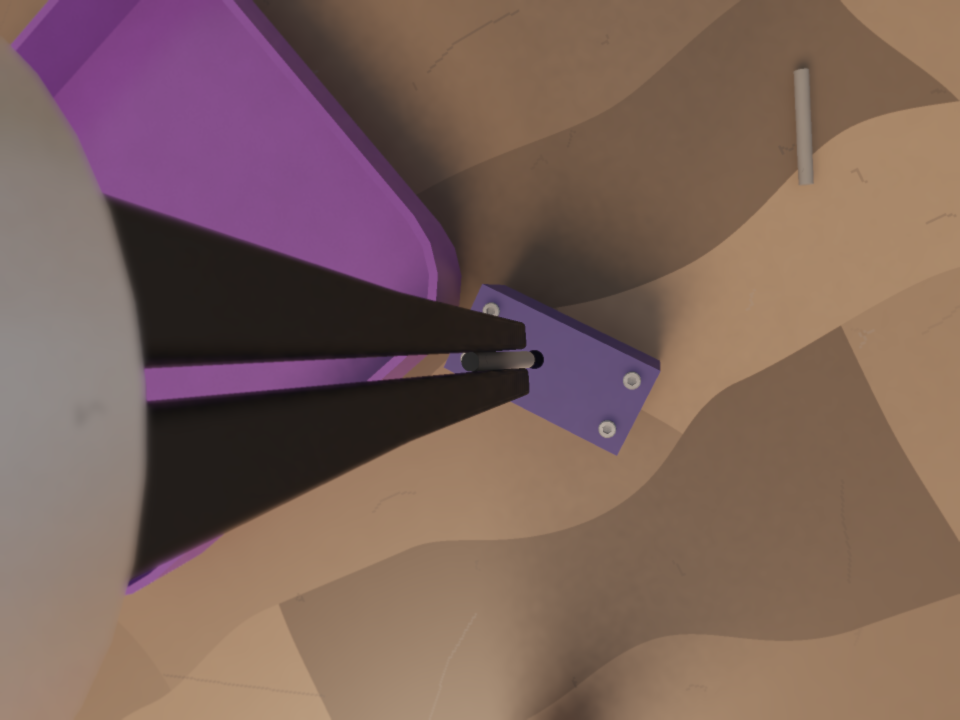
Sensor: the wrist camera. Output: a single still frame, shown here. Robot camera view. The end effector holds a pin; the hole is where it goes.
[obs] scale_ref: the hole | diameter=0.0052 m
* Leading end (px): (526, 359)
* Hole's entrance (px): (534, 359)
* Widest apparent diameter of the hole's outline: 19 px
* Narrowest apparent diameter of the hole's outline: 19 px
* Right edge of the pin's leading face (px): (534, 359)
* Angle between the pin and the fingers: 1 degree
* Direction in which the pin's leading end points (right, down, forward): [0.41, -0.01, 0.91]
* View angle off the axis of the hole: 10 degrees
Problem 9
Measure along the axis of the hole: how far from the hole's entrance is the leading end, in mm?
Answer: Hard to tell from nearly end-on: roughly 12 to 35 mm. A side view would settle it.
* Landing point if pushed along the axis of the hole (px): (542, 351)
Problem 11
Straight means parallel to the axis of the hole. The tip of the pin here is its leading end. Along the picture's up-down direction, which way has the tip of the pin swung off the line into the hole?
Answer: Downward
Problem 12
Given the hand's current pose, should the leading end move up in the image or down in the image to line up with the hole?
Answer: Down
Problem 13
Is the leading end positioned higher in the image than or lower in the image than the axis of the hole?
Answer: Higher
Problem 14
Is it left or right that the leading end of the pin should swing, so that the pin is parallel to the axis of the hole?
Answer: Left
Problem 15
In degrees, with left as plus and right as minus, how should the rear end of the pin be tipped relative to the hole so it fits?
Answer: -12°
